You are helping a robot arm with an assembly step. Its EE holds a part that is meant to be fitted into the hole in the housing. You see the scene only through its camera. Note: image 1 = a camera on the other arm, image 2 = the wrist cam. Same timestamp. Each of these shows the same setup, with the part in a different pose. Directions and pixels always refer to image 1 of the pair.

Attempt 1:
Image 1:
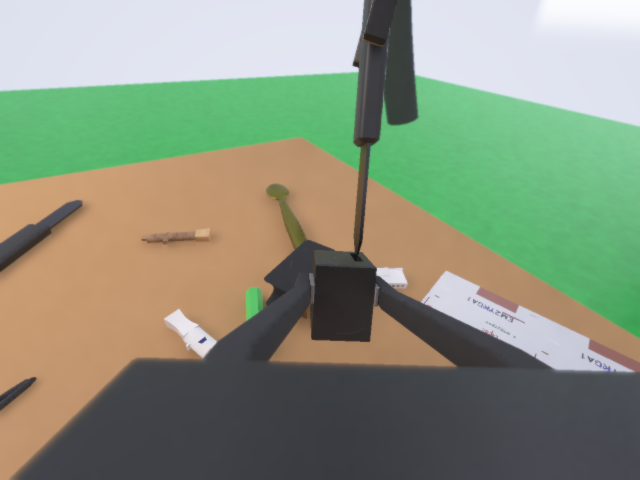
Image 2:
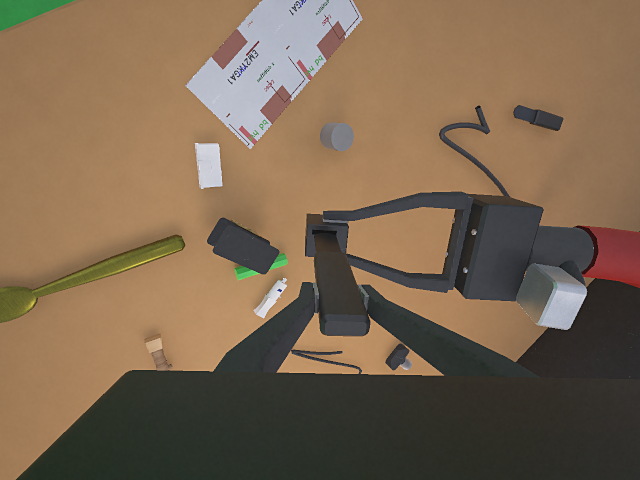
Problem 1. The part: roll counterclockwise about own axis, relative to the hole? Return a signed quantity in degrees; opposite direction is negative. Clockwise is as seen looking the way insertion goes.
0.0

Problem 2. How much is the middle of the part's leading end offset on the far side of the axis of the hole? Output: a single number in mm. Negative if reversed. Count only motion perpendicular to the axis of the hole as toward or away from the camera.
0.0

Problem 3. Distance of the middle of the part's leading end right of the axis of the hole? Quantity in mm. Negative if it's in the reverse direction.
0.0
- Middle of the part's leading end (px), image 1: x=356, y=253
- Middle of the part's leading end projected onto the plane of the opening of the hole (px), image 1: x=356, y=257

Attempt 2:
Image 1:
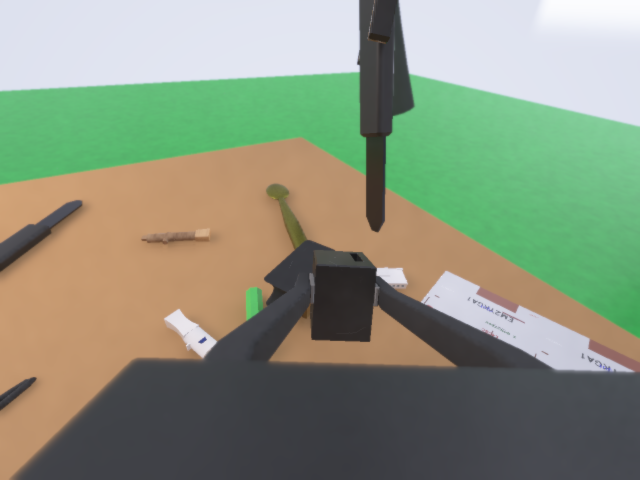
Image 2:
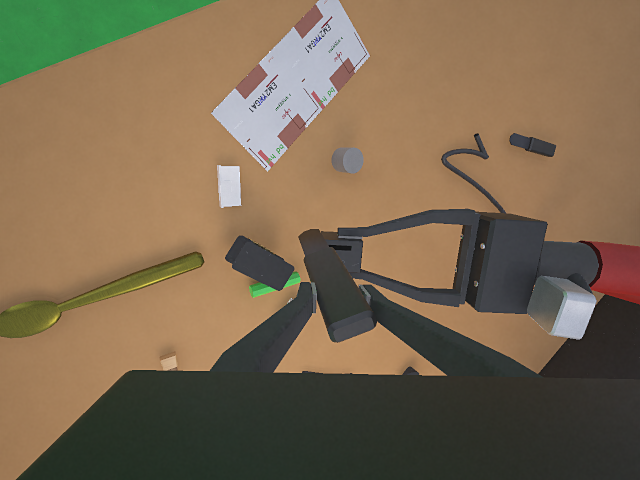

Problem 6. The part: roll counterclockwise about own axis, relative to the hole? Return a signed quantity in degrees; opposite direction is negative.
21.8

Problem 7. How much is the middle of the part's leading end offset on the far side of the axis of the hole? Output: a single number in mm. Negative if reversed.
31.6

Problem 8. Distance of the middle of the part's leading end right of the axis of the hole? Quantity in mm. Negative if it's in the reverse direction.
9.1
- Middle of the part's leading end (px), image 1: x=374, y=231
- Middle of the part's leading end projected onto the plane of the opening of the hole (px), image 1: x=373, y=248

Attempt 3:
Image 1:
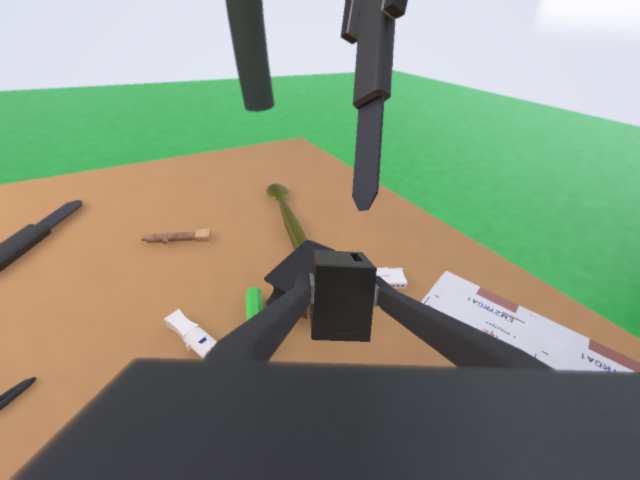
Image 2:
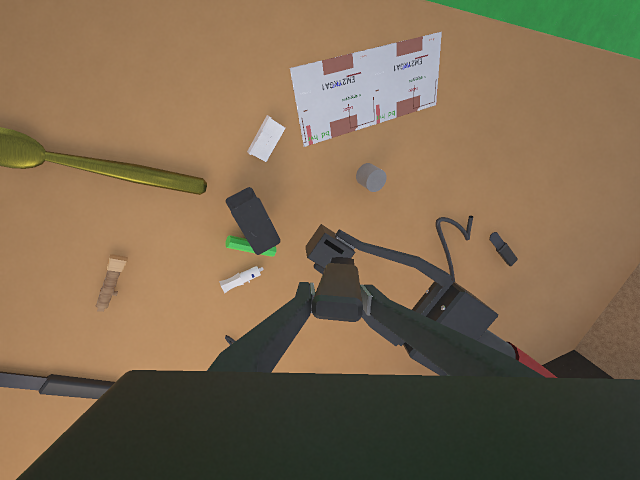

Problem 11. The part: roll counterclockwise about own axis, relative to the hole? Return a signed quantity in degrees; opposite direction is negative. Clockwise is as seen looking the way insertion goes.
30.8

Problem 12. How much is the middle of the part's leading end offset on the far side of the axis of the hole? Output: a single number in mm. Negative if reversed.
-4.6

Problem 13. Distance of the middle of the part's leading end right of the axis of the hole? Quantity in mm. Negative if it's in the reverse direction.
1.7
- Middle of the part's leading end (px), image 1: x=363, y=210
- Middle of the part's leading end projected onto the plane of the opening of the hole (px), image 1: x=359, y=259

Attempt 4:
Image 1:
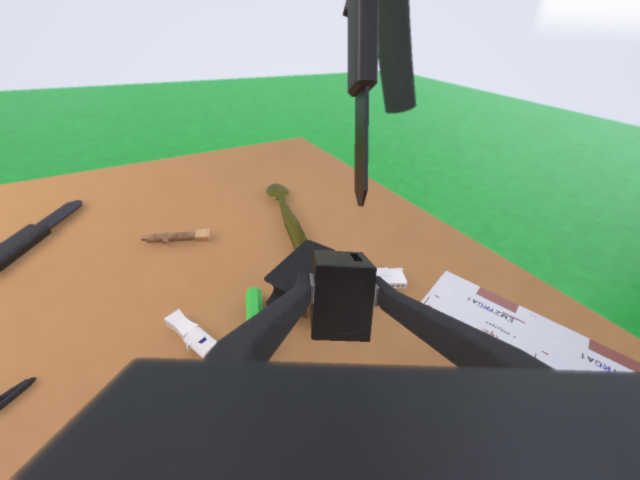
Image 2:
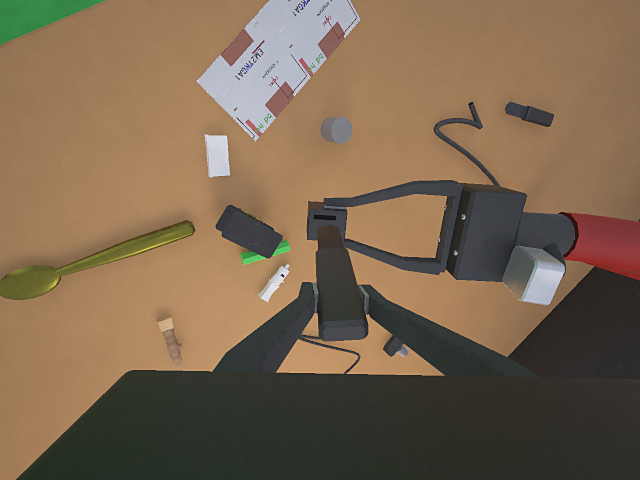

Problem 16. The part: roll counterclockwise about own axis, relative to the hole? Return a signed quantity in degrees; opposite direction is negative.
6.7

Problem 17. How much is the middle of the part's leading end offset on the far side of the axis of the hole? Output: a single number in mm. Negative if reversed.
-0.4

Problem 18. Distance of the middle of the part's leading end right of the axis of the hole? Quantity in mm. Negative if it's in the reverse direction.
0.1
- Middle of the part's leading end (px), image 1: x=360, y=206
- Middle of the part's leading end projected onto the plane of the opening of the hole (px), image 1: x=356, y=257

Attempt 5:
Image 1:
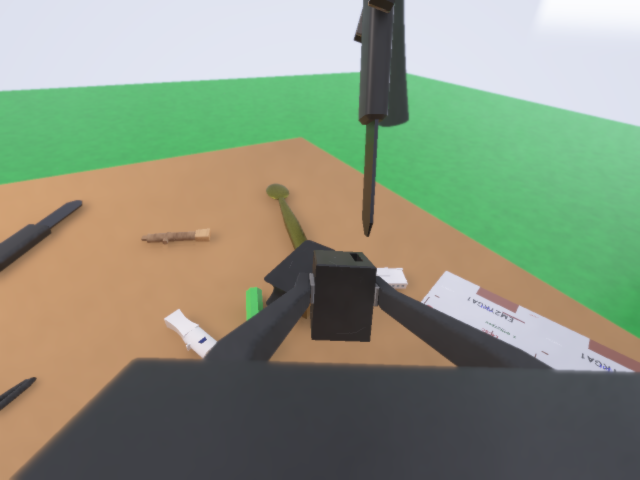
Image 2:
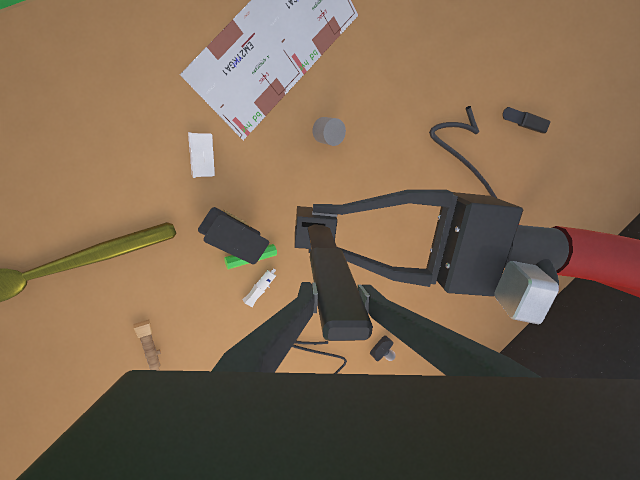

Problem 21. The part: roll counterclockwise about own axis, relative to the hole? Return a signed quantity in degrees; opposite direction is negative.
2.1

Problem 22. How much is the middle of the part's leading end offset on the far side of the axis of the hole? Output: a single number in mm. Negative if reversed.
-1.6

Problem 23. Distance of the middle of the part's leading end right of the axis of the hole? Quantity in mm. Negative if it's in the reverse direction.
4.3
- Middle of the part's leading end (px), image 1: x=366, y=235
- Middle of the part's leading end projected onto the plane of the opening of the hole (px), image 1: x=364, y=258
